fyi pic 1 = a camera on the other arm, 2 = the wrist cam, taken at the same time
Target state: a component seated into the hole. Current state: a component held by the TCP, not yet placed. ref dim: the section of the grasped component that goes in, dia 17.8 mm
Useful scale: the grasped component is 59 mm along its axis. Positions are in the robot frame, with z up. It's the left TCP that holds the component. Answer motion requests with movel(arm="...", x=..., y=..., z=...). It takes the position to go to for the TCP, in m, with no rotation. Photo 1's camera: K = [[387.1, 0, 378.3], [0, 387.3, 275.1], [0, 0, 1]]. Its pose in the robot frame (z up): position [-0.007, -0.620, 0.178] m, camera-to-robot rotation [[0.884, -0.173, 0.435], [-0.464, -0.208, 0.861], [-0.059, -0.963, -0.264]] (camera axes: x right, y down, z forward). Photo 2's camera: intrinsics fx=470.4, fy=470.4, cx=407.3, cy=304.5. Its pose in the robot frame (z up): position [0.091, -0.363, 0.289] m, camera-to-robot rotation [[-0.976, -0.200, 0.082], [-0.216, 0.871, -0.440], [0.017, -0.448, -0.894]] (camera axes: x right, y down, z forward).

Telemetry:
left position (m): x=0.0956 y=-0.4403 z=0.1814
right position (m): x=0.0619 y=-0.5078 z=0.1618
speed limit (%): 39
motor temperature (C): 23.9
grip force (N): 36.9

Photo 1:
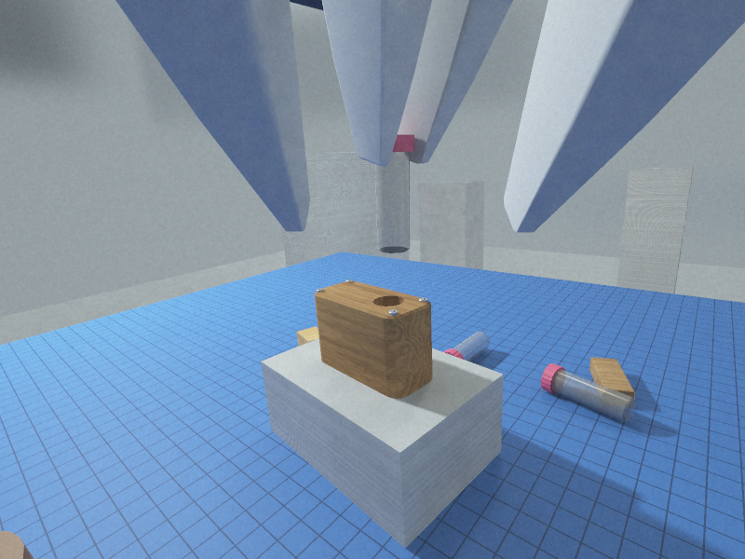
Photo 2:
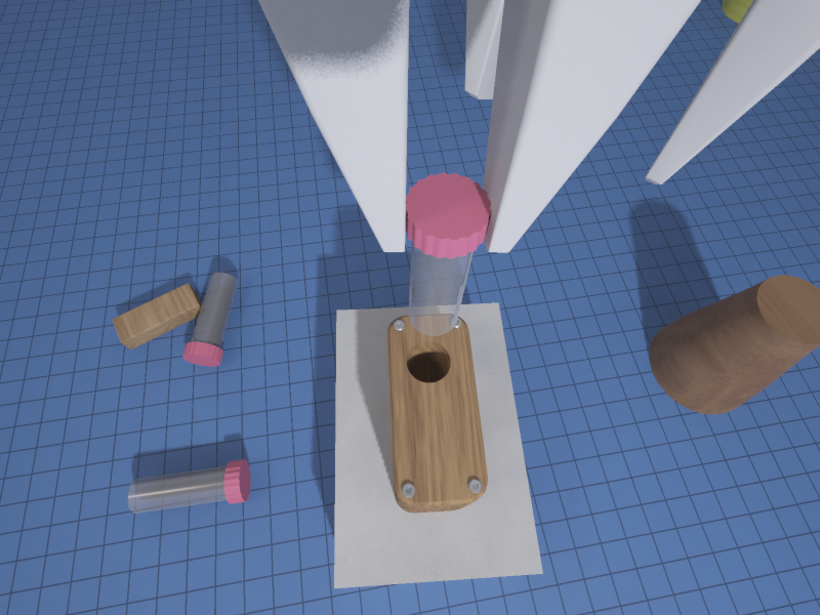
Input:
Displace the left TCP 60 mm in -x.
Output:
movel(arm="left", x=0.0356, y=-0.4403, z=0.1814)
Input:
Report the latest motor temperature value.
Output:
23.9 C
